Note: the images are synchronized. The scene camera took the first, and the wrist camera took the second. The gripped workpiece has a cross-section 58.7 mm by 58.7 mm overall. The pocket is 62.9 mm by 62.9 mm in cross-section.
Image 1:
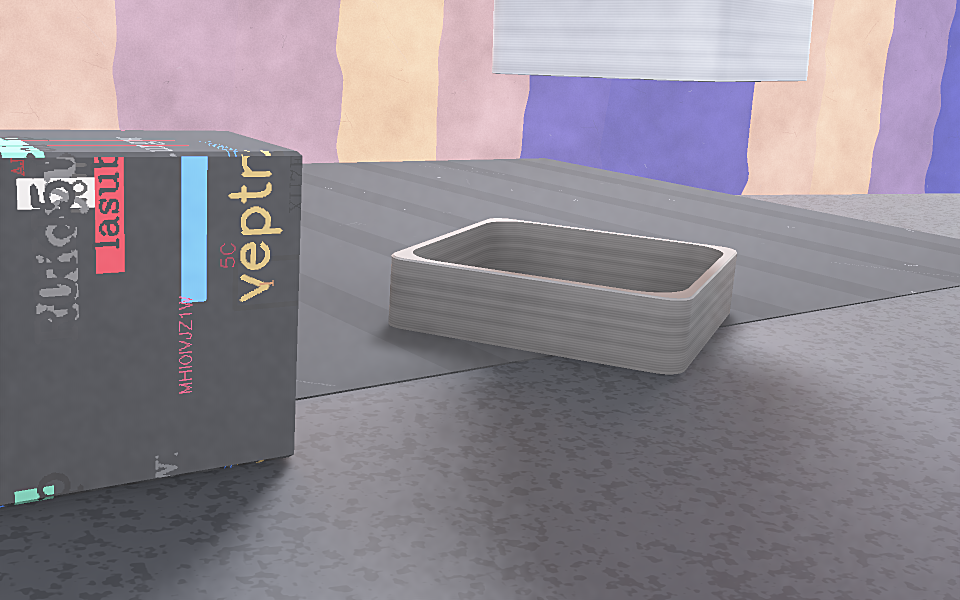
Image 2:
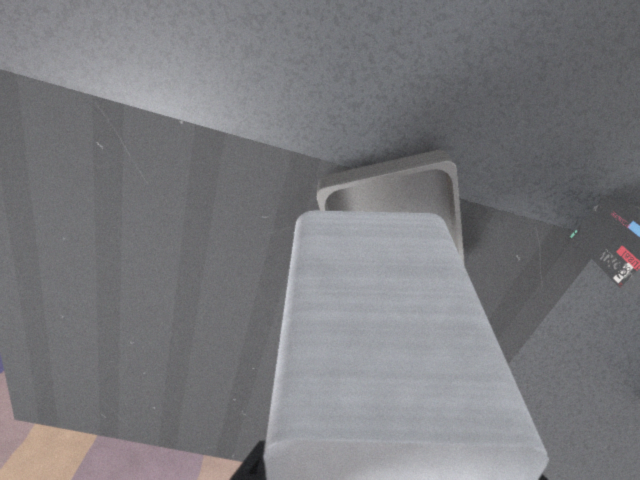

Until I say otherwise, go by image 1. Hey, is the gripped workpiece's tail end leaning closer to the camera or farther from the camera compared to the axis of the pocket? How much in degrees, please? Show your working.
If it were straight, the gripped workpiece would be seen about 88° from end-on
It's seen about 89° from end-on
Its tail end leans 89 - 88 = 1° farther from the camera, so its tip points closer to the camera
Answer: Farther, 1°
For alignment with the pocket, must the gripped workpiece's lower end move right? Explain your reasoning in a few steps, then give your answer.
Tip at (651, 77), pocket at (575, 251)
Gap along the axis ≈ 41.5 mm
Pushed straight in, it lands at (634, 247)
Its miss has a component of 58.2 px right
Scale that way ≈ 4.14 px/mm
Offset = 58.2 / 4.14 = 14.1 mm
Answer: No
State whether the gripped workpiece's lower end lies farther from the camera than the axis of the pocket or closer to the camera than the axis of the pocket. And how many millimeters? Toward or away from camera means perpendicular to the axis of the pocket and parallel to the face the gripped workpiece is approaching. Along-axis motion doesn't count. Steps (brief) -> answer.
Image 1: tip at (651, 77), pocket at (575, 251)
Image 2: tip at (366, 271), pocket at (394, 234)
Let g be the gap along the axis, d the offset away from image 1's camera, and s the offset to the right in image 1
s ≈ 14.0 mm
In image 1 it looks 43.0 mm out along the axis: 0.98 g + 0.19 d - 0.01 s = 43.0
In image 2 it looks -15.0 mm across the axis (right is positive): -0.98 d - 0.21 s = -15.0
Solving: g = 41.6 mm, d = 12.3 mm
Answer: Farther, 12.3 mm
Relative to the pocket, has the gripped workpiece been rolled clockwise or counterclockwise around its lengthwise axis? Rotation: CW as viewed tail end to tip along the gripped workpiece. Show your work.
Across its tip, its midline runs from (548, 73) to (768, 81)
Matched to the pocket, that would run from (535, 73) to (777, 81)
So it's rolled about 15° clockwise
Answer: Clockwise
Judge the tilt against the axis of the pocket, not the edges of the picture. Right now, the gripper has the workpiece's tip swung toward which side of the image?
Right
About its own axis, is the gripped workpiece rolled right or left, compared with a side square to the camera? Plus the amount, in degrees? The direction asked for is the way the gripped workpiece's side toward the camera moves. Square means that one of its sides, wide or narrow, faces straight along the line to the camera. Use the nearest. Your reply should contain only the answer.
Left, 28°
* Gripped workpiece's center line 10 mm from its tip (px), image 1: (654, 34)
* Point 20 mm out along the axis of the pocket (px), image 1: (582, 168)
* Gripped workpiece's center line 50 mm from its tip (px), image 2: (377, 370)
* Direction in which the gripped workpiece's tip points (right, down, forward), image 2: [0.02, -0.57, 0.82]
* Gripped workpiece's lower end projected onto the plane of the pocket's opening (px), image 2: (360, 223)
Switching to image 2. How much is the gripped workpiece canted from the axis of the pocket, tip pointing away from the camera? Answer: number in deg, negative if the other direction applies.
-3
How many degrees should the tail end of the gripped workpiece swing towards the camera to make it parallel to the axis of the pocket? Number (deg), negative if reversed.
+3
